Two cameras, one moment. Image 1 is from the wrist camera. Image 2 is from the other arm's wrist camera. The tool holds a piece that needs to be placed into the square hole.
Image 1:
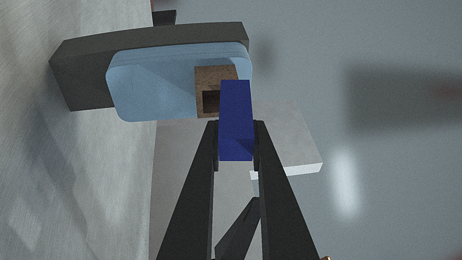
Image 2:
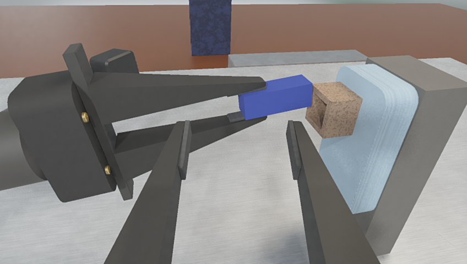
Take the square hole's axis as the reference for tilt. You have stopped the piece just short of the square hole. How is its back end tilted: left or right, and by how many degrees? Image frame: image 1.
Left, 7°
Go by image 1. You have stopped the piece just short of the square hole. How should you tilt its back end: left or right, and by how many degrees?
Right, 7°
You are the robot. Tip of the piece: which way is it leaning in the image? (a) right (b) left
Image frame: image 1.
a
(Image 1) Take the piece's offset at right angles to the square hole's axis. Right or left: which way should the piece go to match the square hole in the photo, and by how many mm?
Left, 11 mm
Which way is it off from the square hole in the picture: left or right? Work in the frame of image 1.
Right
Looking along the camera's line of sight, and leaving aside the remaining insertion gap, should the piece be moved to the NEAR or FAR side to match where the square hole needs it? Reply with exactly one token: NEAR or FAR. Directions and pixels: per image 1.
FAR
